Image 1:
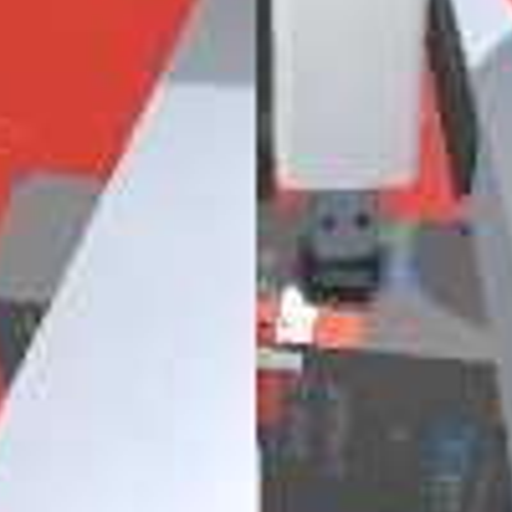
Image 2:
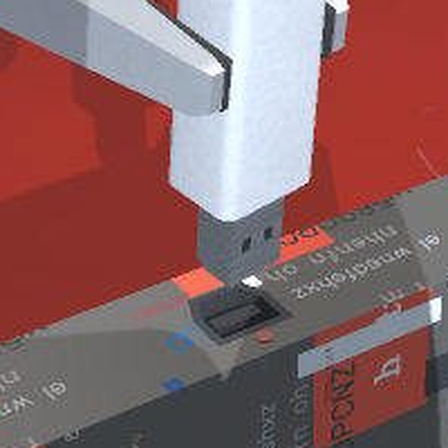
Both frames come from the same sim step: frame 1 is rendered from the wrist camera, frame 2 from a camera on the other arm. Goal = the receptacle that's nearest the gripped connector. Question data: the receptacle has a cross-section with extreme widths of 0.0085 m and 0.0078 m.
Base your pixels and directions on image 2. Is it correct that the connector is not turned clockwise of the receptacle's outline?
Yes
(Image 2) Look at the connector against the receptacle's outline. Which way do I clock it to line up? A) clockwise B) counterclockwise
A
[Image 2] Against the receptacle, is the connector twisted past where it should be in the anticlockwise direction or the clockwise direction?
anticlockwise
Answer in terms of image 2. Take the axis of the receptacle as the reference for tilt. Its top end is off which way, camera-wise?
Toward the camera.
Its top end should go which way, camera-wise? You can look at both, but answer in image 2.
Away from the camera.
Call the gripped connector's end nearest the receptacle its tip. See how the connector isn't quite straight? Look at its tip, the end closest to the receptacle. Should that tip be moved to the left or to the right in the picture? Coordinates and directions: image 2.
Right
